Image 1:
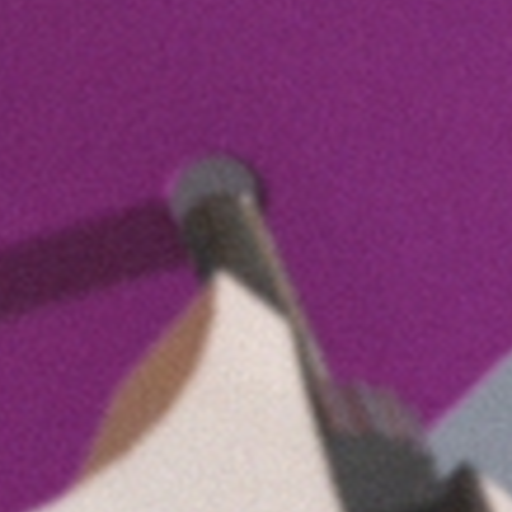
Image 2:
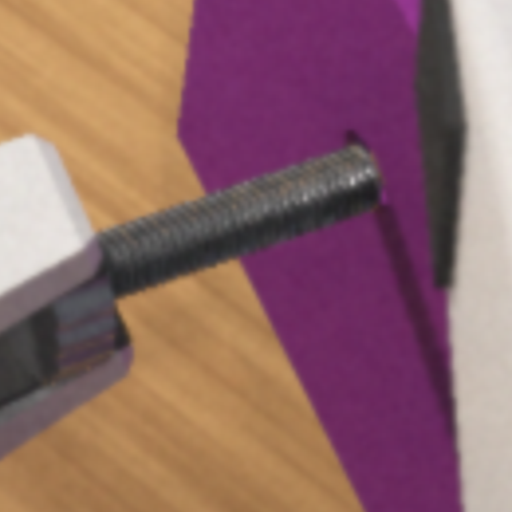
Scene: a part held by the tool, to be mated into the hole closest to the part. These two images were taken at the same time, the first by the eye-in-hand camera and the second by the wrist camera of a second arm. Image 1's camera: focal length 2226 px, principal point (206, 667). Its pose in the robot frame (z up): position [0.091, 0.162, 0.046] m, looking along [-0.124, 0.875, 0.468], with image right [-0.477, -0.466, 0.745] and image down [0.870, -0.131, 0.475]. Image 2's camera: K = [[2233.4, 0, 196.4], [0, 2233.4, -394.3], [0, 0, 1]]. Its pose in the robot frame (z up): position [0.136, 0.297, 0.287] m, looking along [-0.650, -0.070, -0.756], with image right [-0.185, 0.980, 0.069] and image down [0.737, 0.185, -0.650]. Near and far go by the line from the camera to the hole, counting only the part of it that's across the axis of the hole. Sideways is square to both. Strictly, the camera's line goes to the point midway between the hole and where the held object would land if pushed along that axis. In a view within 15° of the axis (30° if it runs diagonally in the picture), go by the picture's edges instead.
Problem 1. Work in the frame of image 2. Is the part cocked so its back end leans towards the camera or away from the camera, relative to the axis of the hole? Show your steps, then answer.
If it were straight, the part would be seen about 72° from end-on
It's seen about 62° from end-on
Its back end leans 72 - 62 = 10° towards the camera, so its tip points away from the camera
Final answer: towards
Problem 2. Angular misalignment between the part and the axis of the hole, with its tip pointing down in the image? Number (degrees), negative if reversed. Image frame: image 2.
3
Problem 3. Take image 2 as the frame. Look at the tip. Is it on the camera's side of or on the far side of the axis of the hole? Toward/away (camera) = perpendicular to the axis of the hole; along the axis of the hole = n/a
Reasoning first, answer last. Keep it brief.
Image 2: tip at (364, 177), hole at (365, 172)
Image 1: tip at (218, 222), hole at (214, 201)
Let g be the gap along the axis, d the offset away from image 2's camera, and s the offset downward in image 2
s ≈ 0.4 mm
In image 2 it looks 0.2 mm out along the axis: 0.95 g + 0.31 d = 0.2
In image 1 it looks 1.5 mm out along the axis: 0.46 g - 0.86 d + 0.24 s = 1.5
Solving: g = 0.6 mm, d = -1.3 mm
Final answer: camera's side
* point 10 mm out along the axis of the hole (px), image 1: (228, 267)
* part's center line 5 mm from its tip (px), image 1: (234, 261)
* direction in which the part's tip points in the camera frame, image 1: [-0.22, -0.70, 0.68]
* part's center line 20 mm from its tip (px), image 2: (164, 246)
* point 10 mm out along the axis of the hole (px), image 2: (264, 214)
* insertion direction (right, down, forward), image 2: [0.90, -0.28, 0.33]
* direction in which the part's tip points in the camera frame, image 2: [0.87, -0.17, 0.46]
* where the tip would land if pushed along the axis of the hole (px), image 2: (371, 174)
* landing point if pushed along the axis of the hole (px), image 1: (217, 218)
